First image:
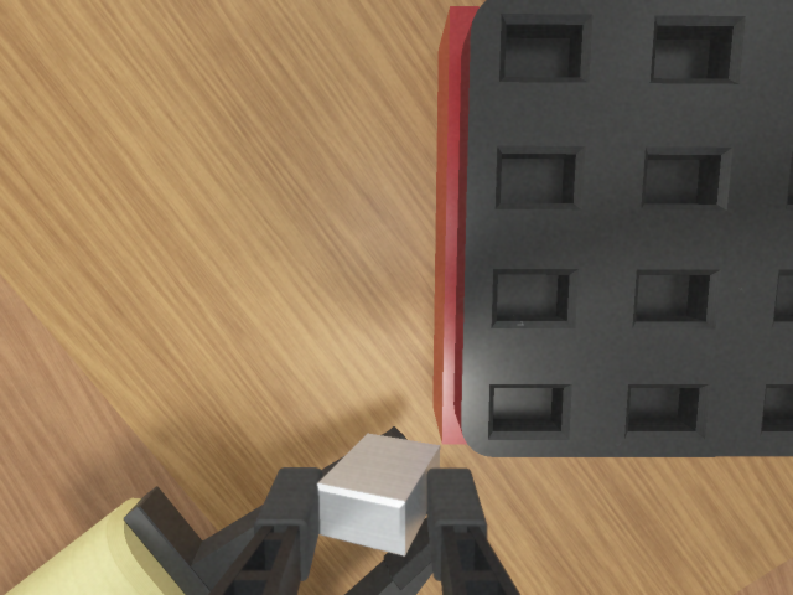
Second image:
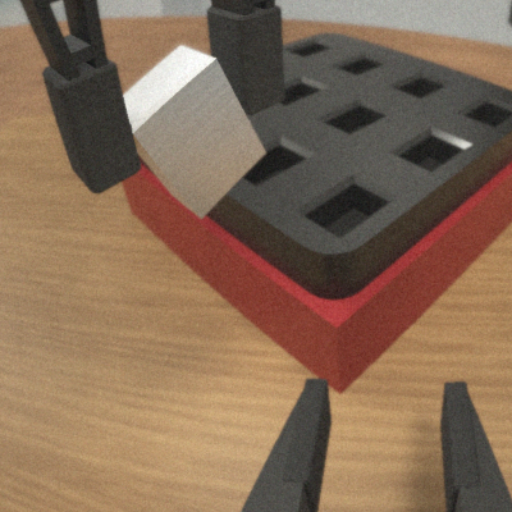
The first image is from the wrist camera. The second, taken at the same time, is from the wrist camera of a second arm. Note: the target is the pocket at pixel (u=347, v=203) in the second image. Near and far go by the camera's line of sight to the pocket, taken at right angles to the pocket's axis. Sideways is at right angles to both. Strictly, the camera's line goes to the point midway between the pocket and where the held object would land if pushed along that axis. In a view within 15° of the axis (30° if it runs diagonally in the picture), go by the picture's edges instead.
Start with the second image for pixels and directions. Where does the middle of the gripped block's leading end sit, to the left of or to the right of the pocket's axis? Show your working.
Leading end at x=219, y=176, pocket at x=347, y=203
Gap along the axis ≈ 28.6 mm
Pushed straight in, it lands at x=240, y=278
Its miss has a component of 113.7 px to the left
Scale that way ≈ 3.94 px/mm
Offset = 113.7 / 3.94 = 28.9 mm
Final answer: Left

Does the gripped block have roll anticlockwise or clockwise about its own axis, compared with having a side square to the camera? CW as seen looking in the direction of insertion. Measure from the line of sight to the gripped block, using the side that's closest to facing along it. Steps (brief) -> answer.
Across its leading end, its midline runs from x=191, y=206 to x=247, y=148
Square to the camera, that would run from x=186, y=200 to x=253, y=152
So it's rolled about 14° anticlockwise
Final answer: Anticlockwise

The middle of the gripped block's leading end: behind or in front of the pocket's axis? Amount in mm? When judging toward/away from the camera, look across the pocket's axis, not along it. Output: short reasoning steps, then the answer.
The second image: leading end at x=219, y=176, pocket at x=347, y=203
The first image: leading end at x=403, y=459, pocket at x=529, y=412
Let g be the gap along the axis, d the offset away from the second image's camera, and s the offset to the right in the second image
s ≈ -28.8 mm
In the second image it looks 5.5 mm out along the axis: 0.79 g + 0.61 d + 0.08 s = 5.5
In the first image it looks -30.0 mm across the axis (right is positive): 0.98 d + 0.22 s = -30.0
Solving: g = 28.5 mm, d = -24.1 mm
Final answer: In front, 24.1 mm

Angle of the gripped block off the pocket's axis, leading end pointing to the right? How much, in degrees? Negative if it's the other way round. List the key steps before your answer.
Leading end at x=219, y=176
20 mm back along its center line: x=171, y=104
If it were straight, that would be at x=204, y=82
The difference has a component of 29.9 px to the left
At about 5.62 px/mm, that's 29.9 / 5.62 = 5.3 mm
Its rear end leans asin(5.3 / 20) = 15° that way, so its leading end points to the right
Final answer: +15

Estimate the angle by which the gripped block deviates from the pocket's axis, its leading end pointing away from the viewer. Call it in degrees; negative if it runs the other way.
+15

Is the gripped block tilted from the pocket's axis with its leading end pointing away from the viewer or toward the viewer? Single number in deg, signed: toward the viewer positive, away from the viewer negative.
-15
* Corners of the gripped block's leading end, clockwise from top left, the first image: x=371, y=435, x=437, y=446, x=437, y=484, x=372, y=471
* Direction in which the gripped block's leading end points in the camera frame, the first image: [0.35, -0.15, 0.93]
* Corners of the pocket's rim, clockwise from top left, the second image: x=303, y=210, x=354, y=178, x=390, y=196, x=339, y=232
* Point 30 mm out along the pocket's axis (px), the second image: x=348, y=104
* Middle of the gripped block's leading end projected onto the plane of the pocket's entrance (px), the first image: x=401, y=413
